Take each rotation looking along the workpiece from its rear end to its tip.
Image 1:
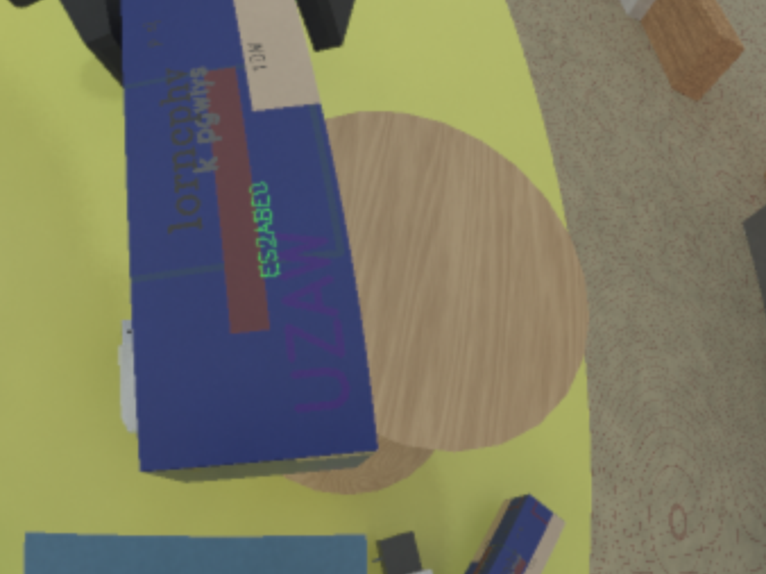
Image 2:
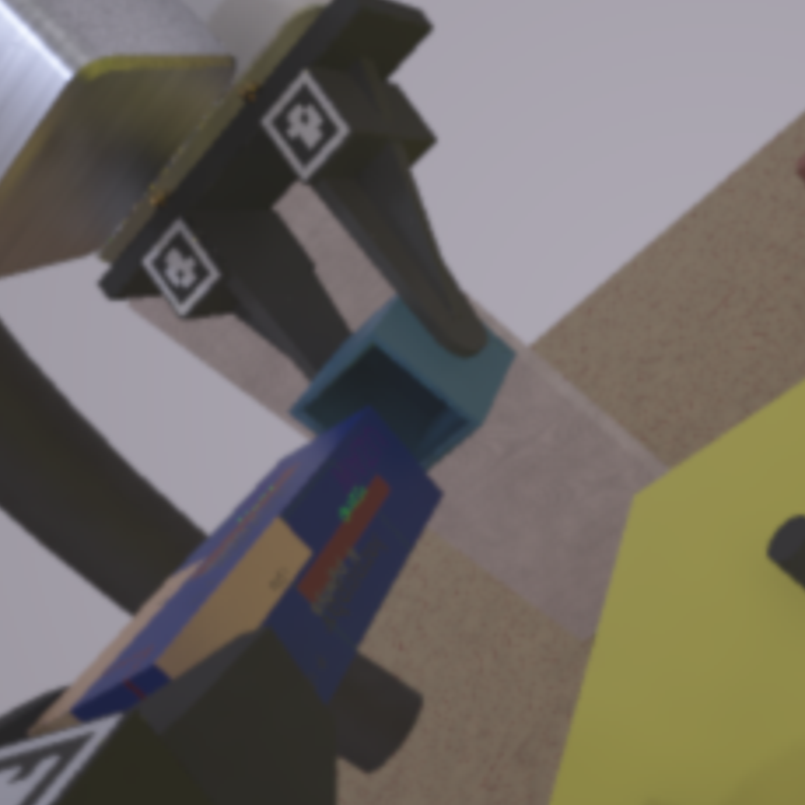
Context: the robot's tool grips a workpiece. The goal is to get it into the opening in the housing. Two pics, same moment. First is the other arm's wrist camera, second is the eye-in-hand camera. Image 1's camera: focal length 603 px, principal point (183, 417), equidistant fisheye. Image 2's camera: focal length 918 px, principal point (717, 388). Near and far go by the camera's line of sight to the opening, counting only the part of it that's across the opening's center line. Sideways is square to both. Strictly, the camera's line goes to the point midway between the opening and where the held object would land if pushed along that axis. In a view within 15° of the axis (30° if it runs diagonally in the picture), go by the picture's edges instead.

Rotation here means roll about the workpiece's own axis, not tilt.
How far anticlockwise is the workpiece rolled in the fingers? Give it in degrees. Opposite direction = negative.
11
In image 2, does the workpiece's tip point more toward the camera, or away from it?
away
